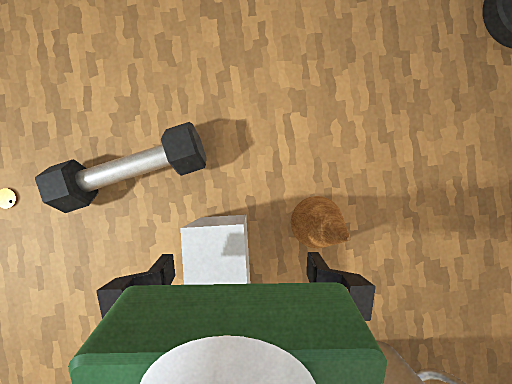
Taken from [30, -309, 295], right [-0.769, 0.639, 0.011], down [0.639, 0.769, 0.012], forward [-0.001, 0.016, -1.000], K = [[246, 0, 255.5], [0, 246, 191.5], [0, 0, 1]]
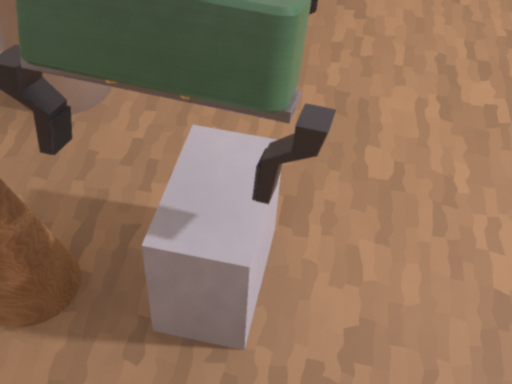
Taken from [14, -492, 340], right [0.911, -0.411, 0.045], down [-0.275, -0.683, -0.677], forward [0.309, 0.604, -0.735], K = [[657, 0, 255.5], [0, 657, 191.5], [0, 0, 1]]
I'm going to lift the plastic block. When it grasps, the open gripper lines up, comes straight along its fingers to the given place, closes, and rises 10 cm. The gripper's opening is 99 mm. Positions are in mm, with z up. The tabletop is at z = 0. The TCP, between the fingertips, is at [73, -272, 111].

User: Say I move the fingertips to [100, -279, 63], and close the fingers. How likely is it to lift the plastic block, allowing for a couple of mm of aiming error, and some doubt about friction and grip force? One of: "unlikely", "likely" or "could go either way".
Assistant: likely

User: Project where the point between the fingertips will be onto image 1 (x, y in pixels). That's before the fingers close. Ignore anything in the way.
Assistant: [216, 261]
